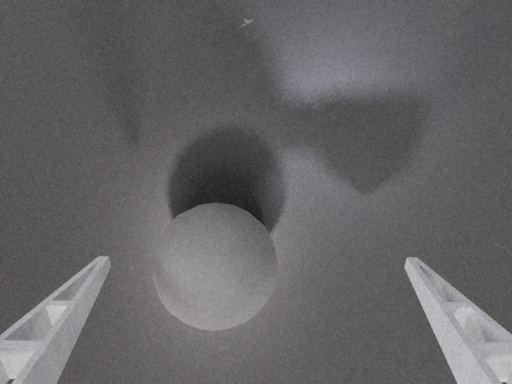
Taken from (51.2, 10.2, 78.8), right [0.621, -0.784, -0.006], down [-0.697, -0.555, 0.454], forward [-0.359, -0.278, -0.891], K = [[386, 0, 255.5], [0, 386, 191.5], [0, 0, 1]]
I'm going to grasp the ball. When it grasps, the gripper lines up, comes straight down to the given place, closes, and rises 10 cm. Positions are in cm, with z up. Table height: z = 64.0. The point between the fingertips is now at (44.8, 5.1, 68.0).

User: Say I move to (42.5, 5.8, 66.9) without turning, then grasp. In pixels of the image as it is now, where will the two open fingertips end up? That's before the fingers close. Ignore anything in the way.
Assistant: (77, 271) and (339, 272)

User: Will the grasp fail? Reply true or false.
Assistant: false
